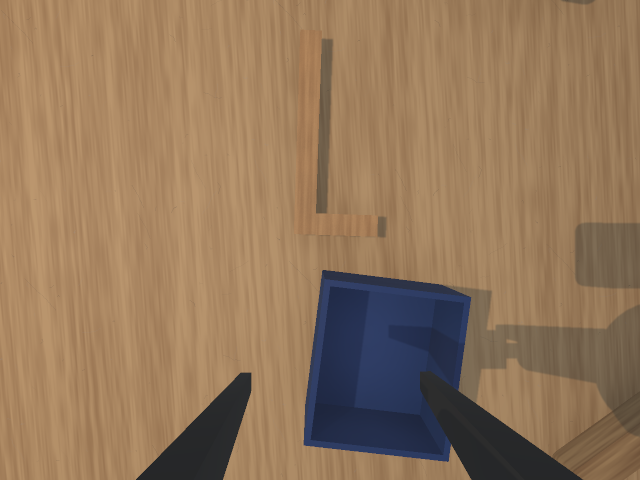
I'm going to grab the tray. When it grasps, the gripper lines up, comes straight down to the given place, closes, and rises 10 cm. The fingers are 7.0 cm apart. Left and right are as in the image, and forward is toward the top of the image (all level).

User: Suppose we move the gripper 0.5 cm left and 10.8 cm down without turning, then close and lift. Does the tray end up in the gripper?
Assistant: Yes.
